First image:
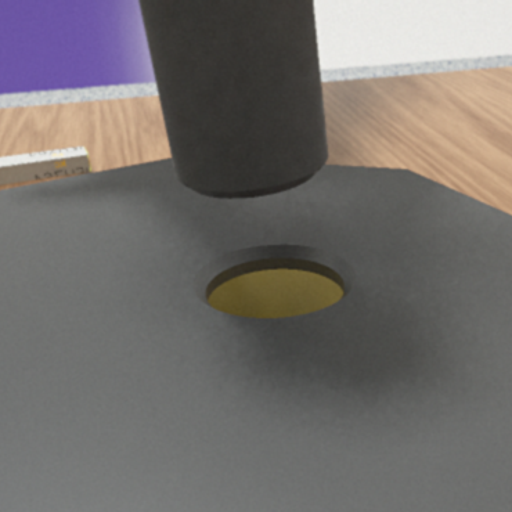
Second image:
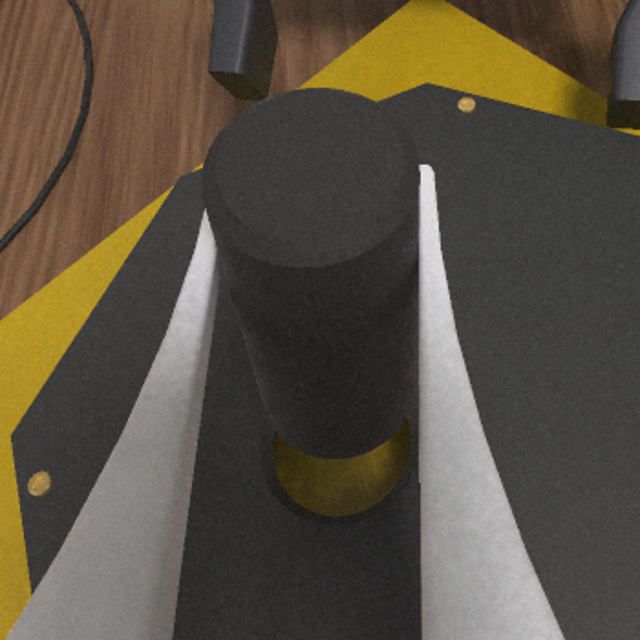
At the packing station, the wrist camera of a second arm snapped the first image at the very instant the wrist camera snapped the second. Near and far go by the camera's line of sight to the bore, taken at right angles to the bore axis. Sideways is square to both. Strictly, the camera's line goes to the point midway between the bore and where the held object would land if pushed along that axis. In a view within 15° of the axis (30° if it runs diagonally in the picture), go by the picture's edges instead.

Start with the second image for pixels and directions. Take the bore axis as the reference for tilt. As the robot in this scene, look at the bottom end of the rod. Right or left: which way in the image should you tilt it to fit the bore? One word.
right
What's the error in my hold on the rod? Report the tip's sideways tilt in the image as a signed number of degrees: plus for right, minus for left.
-4°
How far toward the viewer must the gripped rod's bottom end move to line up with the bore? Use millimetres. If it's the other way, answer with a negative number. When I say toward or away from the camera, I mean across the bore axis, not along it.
0.5
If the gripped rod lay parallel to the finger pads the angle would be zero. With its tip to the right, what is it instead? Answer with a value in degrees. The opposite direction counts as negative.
0
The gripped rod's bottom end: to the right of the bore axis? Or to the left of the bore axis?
Right
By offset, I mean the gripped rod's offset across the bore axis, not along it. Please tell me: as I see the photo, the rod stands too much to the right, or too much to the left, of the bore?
Too much to the right
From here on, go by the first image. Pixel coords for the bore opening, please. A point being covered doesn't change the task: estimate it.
(274, 277)
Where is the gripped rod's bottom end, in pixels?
(253, 174)
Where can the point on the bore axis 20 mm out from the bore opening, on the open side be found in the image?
(267, 172)
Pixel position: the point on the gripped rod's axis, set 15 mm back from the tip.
(239, 82)
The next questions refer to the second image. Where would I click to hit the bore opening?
(340, 437)
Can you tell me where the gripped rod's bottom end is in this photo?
(339, 384)
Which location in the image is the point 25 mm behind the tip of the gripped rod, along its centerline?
(330, 315)
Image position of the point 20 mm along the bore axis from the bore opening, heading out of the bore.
(324, 394)
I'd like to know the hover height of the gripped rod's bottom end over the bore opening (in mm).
20.3
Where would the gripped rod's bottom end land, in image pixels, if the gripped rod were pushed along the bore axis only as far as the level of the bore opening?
(353, 429)
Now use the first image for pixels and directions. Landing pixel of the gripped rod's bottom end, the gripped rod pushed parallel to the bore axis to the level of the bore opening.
(261, 282)
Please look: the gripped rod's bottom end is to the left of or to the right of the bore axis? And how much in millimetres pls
2.4 mm left
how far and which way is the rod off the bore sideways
2.4 mm left
